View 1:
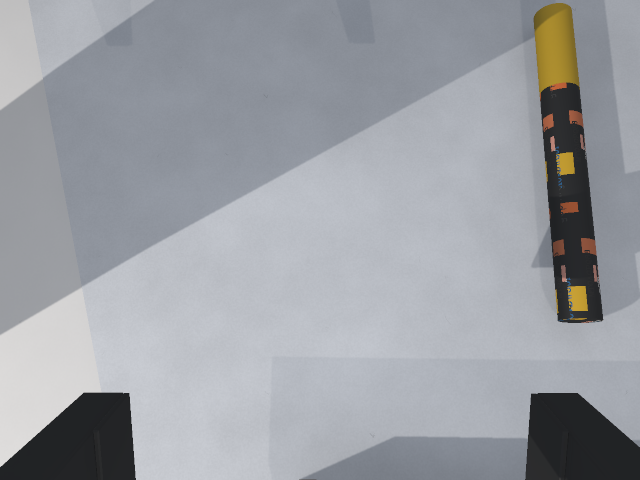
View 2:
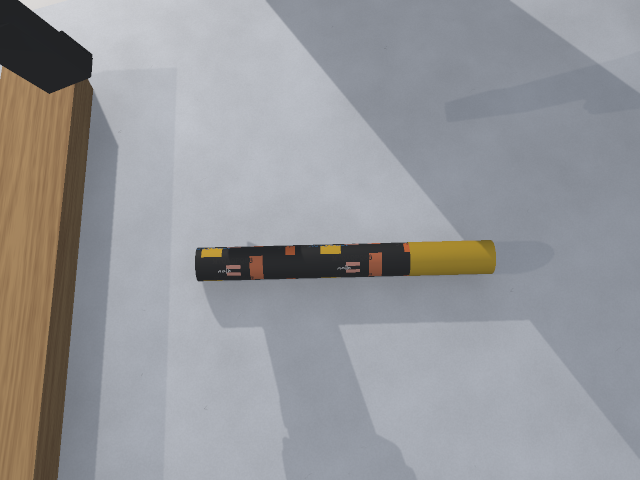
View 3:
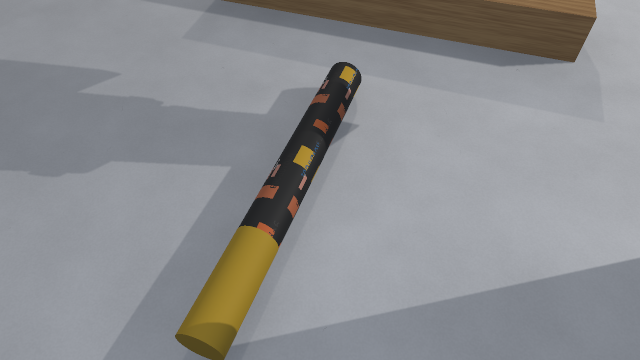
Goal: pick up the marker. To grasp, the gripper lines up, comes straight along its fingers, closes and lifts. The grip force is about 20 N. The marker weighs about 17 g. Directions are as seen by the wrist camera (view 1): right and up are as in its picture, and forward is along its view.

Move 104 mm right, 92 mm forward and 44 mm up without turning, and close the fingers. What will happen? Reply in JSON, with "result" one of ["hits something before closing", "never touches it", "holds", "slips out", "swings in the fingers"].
{"result": "holds"}

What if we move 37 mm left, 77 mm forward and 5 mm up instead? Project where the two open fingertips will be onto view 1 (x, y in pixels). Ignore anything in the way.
(109, 343) and (343, 343)

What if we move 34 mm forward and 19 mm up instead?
(175, 324) and (479, 324)

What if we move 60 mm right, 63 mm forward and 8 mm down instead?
(375, 390) and (631, 390)

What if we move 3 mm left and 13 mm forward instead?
(140, 417) and (495, 418)
